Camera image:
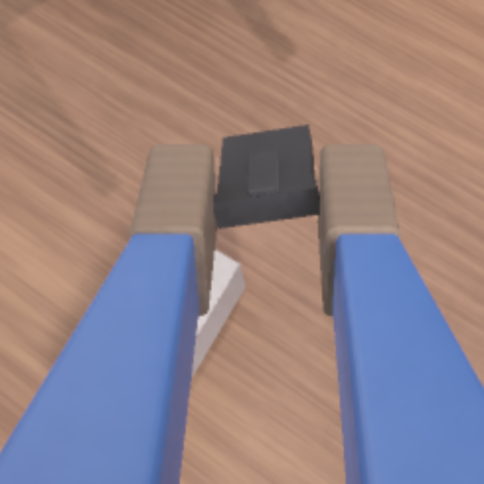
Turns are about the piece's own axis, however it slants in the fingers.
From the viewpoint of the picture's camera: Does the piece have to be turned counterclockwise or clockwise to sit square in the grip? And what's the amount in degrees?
10° clockwise
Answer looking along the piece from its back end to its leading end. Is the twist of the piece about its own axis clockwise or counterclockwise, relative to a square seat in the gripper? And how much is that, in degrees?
10° counterclockwise
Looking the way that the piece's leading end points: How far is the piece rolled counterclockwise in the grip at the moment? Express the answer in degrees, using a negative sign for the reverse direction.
10
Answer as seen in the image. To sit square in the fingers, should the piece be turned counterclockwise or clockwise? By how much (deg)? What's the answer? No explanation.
10° clockwise
